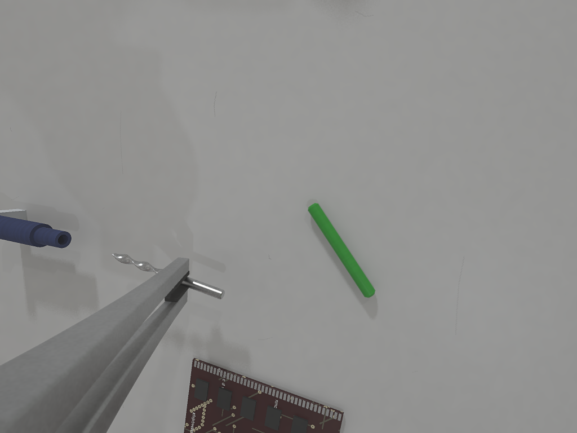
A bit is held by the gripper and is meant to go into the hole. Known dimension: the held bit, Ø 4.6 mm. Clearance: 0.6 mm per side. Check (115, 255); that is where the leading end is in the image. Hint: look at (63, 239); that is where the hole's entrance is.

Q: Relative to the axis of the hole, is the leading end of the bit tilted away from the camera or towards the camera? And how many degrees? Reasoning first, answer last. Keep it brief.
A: If it were straight, the bit would be seen about 47° from end-on
It's seen about 55° from end-on
Its tail end leans 55 - 47 = 8° away from the camera, so its leading end points towards the camera
=> Towards, 8°

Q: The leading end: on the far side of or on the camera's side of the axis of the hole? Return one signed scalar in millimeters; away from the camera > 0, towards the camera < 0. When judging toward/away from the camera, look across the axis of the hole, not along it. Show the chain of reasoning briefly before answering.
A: Leading end at (115, 255), hole at (63, 239)
Gap along the axis ≈ 41.0 mm
Pushed straight in, it lands at (53, 242)
Its miss has a component of 9.0 px towards the camera
Scale that way ≈ 1.74 px/mm
Offset = 9.0 / 1.74 = 5.2 mm
=> -5.2
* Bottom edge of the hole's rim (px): (61, 244)
